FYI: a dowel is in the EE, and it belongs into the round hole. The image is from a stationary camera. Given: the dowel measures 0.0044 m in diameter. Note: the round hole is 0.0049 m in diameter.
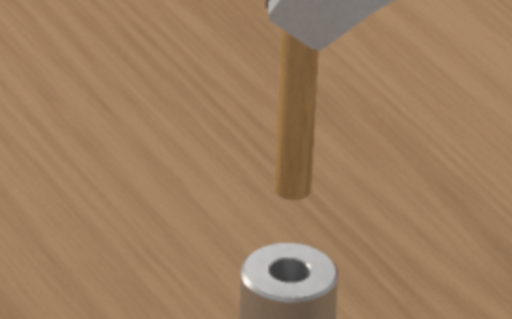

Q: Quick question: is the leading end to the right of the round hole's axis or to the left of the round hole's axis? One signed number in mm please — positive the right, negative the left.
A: 0

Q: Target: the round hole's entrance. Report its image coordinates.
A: (289, 270)

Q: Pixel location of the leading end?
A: (292, 189)

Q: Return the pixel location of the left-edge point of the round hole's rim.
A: (269, 268)

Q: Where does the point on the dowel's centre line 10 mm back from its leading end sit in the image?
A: (296, 119)

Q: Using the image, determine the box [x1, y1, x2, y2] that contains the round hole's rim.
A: [269, 257, 310, 282]

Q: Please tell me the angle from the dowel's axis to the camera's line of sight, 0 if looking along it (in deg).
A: 54

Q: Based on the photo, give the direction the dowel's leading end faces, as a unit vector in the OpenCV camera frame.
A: [0.04, 0.83, 0.56]

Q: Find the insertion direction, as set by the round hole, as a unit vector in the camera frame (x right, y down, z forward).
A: [0.04, 0.83, 0.56]

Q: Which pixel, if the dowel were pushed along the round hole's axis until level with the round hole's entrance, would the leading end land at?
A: (289, 269)
